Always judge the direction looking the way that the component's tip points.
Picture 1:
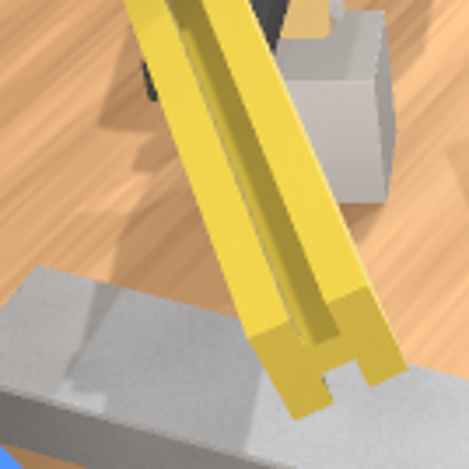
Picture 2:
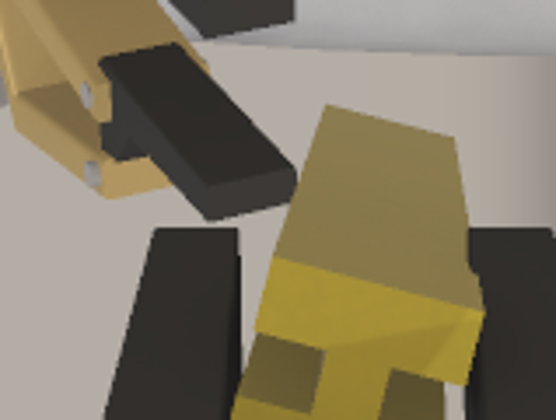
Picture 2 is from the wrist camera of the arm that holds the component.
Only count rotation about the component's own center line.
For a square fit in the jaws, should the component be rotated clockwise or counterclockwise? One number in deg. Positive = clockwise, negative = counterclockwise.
-14
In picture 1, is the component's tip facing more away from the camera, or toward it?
toward
